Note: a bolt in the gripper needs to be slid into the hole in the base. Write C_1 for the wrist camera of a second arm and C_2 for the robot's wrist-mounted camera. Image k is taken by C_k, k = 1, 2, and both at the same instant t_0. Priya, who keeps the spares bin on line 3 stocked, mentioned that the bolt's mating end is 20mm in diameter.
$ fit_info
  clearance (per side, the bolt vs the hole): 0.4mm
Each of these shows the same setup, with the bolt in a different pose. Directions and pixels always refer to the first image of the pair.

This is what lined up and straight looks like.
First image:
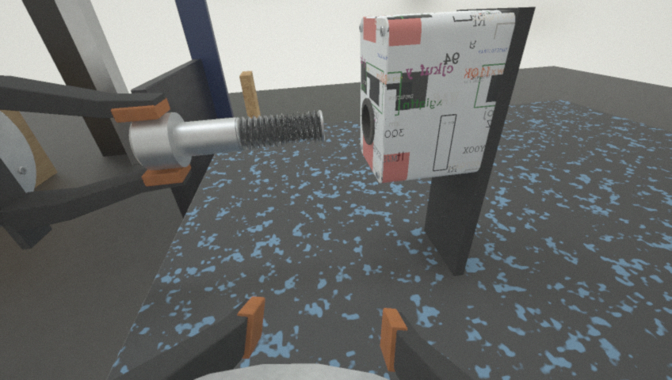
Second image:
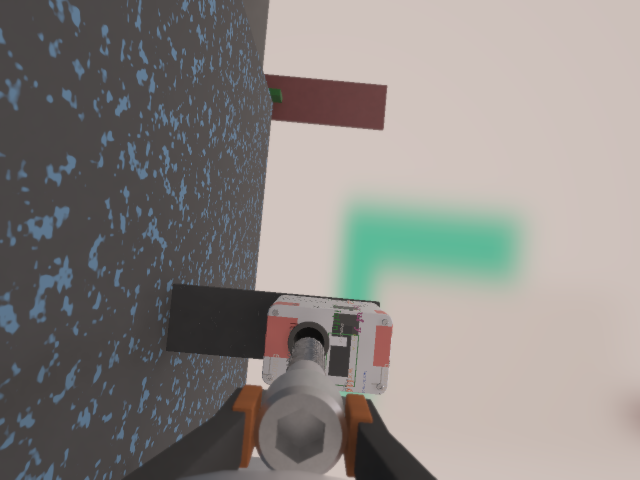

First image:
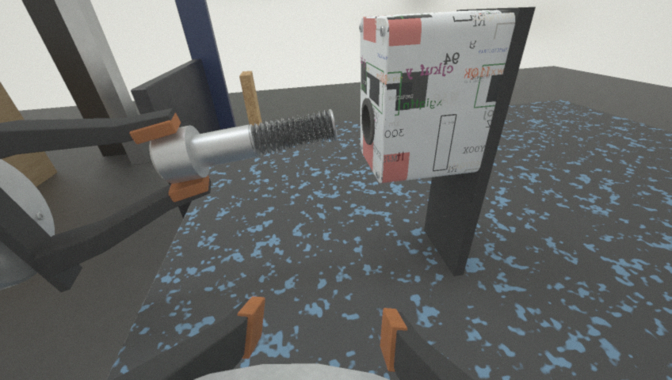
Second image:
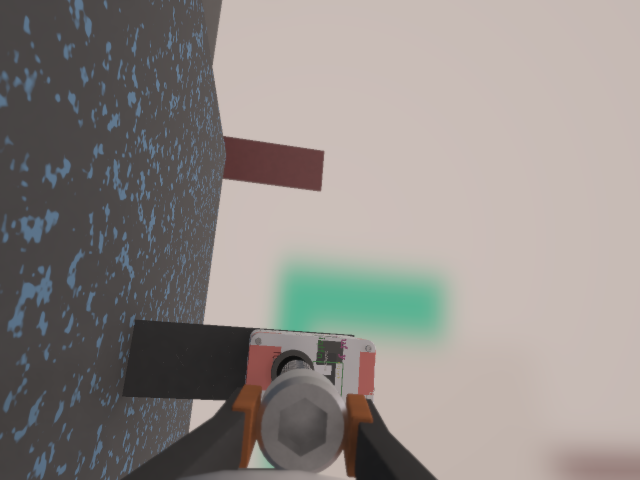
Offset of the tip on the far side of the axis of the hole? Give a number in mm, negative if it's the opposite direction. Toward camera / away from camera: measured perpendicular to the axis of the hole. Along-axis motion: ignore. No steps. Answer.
+0.2
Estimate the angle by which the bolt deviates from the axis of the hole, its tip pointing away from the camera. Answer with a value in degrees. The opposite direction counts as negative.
-1
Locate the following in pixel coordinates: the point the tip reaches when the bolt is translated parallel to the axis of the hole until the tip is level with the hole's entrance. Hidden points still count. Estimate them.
(366, 121)

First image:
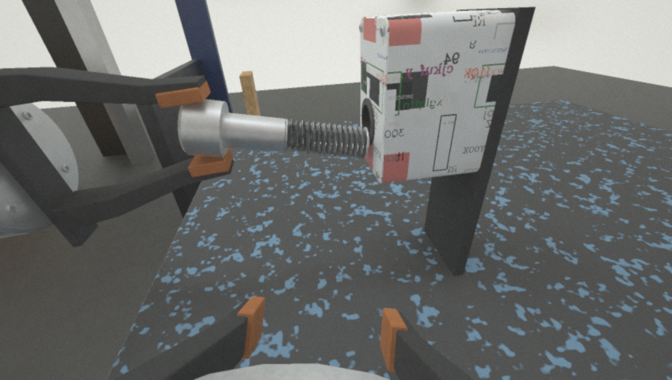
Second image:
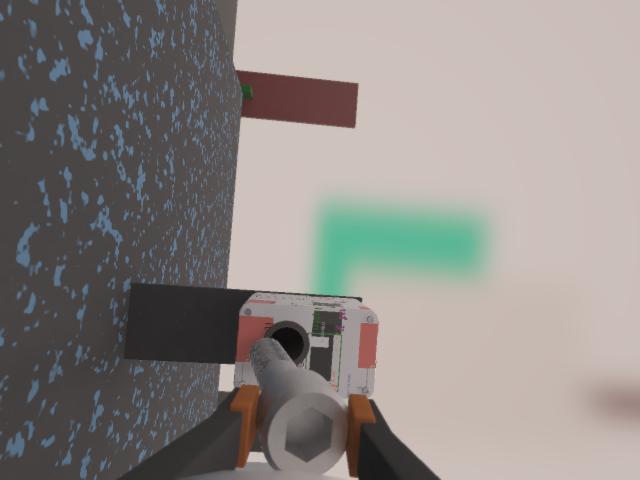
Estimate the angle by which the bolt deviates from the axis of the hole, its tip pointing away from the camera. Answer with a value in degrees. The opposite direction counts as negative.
+4
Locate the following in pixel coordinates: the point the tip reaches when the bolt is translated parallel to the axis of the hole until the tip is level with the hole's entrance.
(368, 143)

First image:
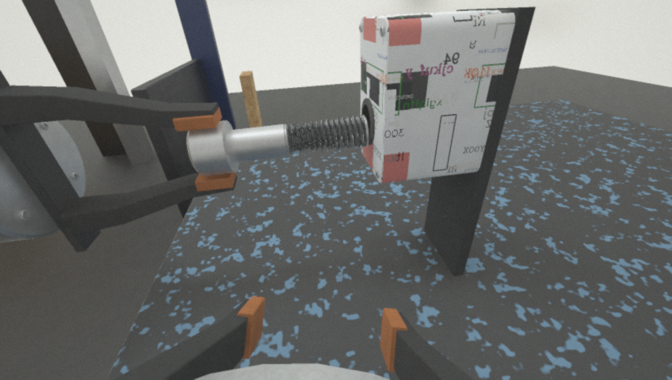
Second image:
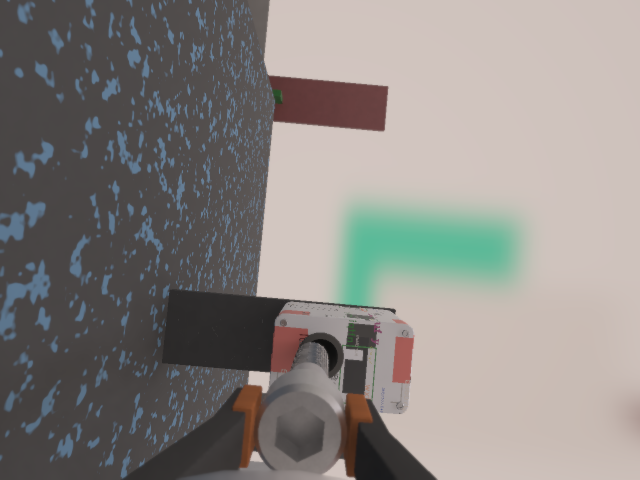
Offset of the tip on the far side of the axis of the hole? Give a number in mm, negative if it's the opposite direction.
+0.5
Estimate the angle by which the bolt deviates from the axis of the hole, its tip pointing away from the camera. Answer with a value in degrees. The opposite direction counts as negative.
-2
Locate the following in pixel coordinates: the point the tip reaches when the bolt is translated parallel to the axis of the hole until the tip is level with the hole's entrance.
(366, 131)

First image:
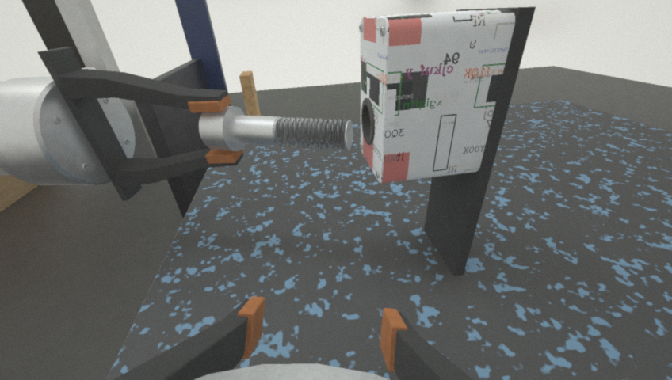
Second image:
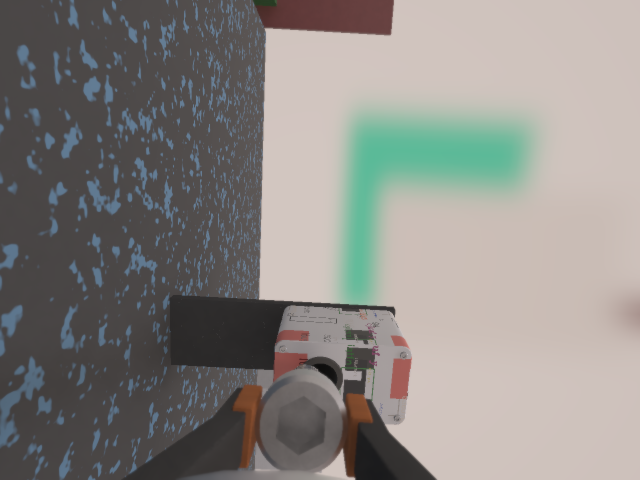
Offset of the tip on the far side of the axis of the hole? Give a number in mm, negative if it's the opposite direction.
+6.2
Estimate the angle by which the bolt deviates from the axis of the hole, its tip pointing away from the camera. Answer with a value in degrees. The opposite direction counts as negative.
-22
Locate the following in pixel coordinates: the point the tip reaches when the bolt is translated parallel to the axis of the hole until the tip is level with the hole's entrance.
(364, 133)
